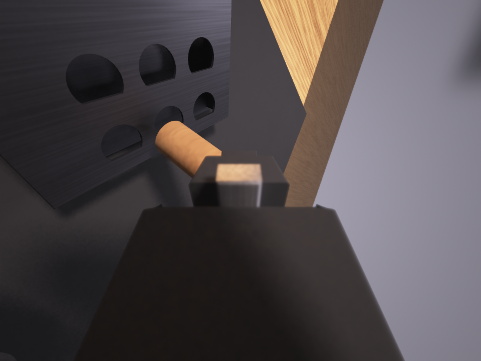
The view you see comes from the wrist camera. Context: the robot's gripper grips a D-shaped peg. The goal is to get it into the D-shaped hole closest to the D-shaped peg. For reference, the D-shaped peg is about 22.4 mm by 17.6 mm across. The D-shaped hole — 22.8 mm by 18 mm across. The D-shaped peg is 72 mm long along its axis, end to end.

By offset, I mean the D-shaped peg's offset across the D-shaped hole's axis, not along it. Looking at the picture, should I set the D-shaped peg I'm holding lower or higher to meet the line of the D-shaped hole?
higher
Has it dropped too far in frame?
Yes
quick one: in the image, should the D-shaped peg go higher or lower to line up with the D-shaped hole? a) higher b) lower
a
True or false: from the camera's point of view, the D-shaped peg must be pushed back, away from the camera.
True
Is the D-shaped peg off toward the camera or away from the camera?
toward the camera
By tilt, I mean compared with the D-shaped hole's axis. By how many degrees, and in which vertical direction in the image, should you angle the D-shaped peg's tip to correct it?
6° down
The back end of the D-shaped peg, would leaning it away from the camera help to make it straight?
No
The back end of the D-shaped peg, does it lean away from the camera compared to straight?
Yes
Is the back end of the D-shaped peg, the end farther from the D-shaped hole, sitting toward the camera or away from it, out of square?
Away from it
